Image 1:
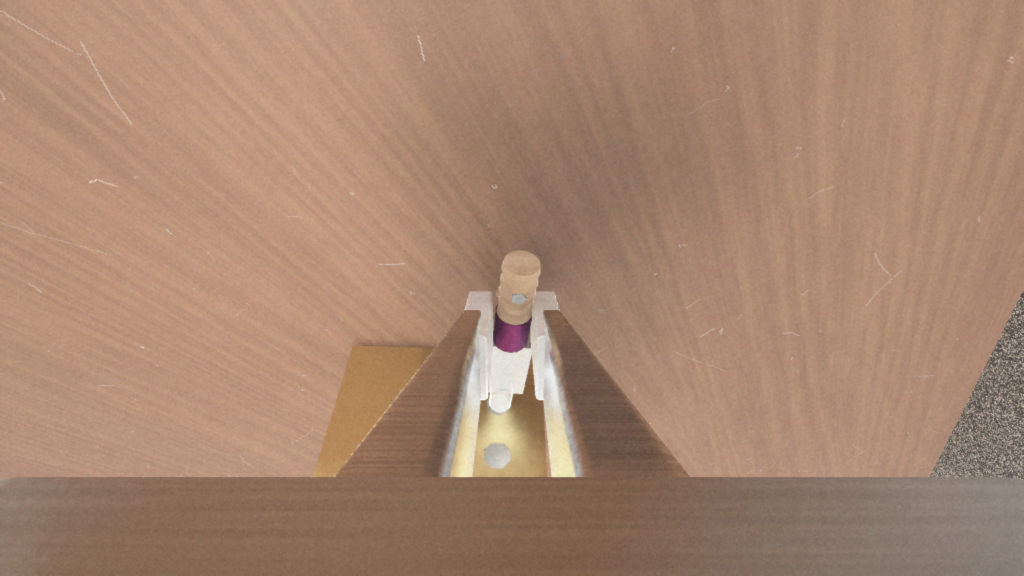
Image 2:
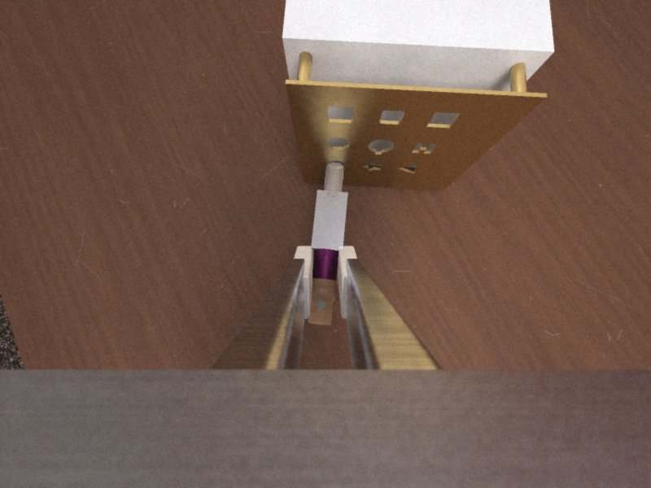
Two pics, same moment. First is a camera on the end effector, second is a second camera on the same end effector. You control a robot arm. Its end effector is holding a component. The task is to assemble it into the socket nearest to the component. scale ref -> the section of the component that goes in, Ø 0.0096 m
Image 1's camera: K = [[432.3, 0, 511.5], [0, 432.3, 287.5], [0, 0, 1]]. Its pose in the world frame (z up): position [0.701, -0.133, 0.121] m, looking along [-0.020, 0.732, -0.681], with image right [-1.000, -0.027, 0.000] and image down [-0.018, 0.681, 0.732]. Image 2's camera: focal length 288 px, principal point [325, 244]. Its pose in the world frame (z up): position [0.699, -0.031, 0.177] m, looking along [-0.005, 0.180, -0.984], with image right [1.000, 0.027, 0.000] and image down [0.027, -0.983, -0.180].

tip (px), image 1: [499, 403]
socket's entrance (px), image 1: [498, 404]
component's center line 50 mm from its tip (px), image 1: [510, 333]
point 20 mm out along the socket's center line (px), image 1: [500, 380]
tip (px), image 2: [335, 165]
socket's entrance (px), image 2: [336, 165]
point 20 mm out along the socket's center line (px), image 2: [334, 199]
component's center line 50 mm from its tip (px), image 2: [326, 256]
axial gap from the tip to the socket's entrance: 0.3 mm
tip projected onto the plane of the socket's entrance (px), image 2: [335, 165]
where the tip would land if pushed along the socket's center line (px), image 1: [499, 404]

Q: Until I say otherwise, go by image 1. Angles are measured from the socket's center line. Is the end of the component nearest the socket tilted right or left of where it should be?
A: left

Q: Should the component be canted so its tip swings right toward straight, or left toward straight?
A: Right

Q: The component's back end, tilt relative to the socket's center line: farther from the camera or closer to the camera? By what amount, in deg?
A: farther, 1 deg

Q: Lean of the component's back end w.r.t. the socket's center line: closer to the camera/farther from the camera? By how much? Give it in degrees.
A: farther, 1 deg

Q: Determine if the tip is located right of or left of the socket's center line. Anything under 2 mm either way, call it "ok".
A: ok
